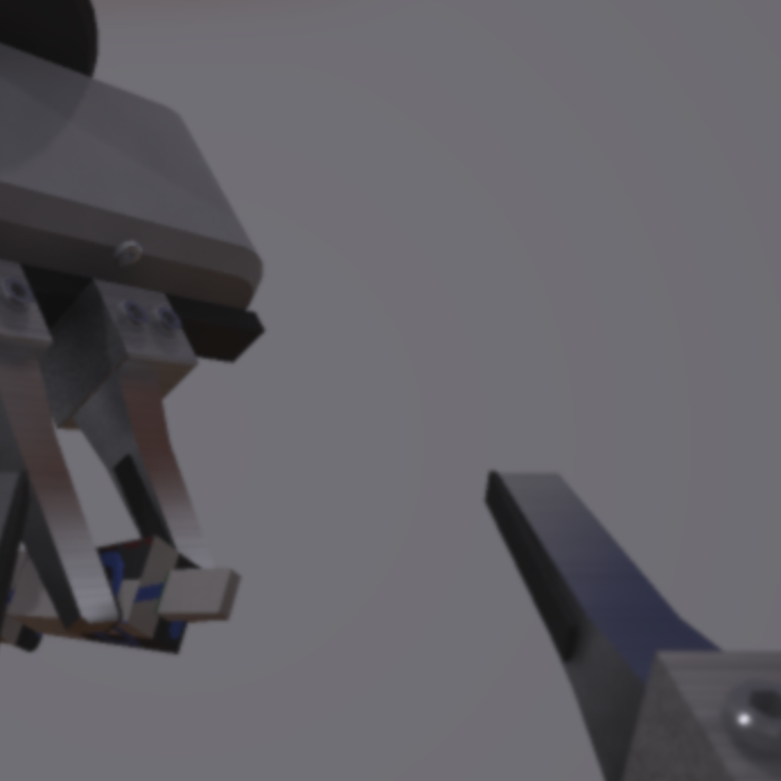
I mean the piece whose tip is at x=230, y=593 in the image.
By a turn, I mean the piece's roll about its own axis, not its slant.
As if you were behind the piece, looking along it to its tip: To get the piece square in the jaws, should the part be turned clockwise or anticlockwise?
clockwise
